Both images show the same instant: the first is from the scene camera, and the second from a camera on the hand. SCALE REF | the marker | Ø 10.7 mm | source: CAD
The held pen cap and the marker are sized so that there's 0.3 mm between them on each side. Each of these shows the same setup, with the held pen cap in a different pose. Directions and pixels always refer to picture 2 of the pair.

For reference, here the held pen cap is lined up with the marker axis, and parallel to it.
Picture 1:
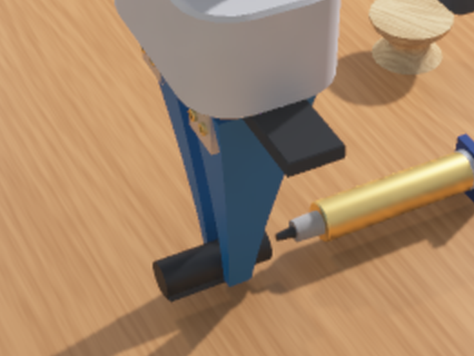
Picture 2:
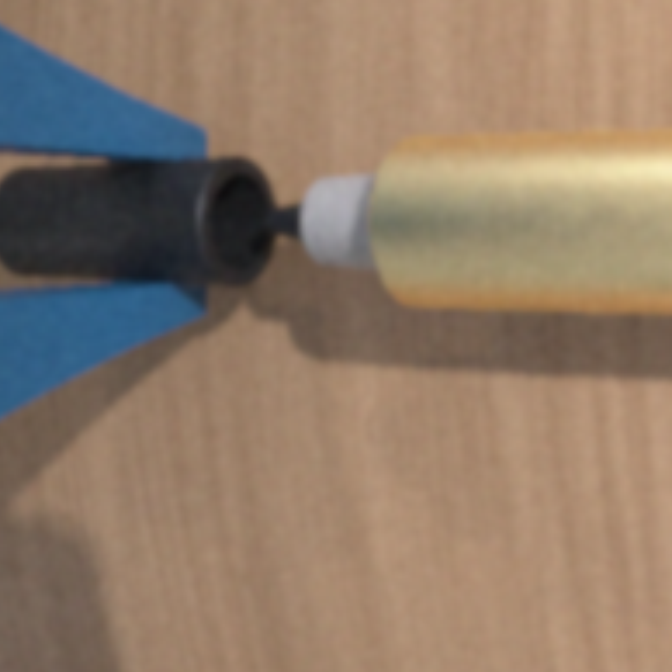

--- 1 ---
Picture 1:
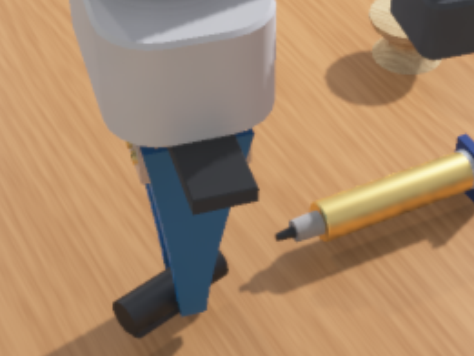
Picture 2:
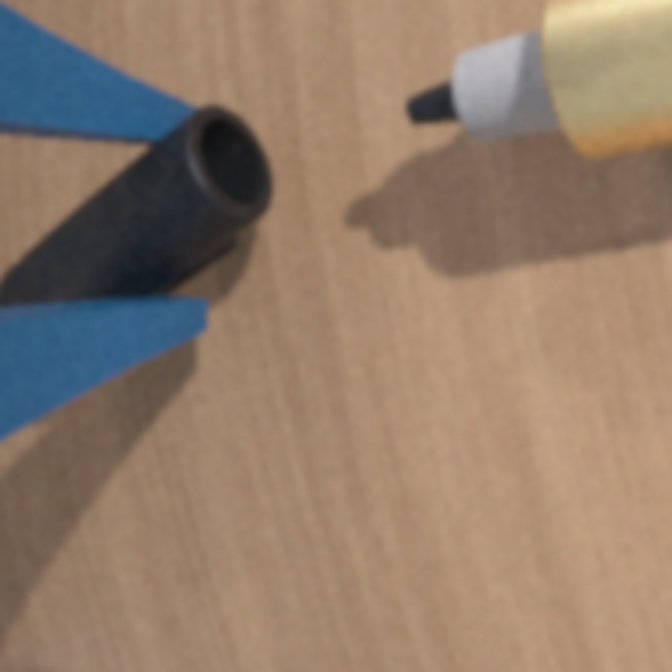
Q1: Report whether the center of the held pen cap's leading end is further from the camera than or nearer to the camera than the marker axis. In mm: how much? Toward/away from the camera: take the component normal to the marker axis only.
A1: 0 mm
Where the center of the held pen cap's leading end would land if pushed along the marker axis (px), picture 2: (412, 112)
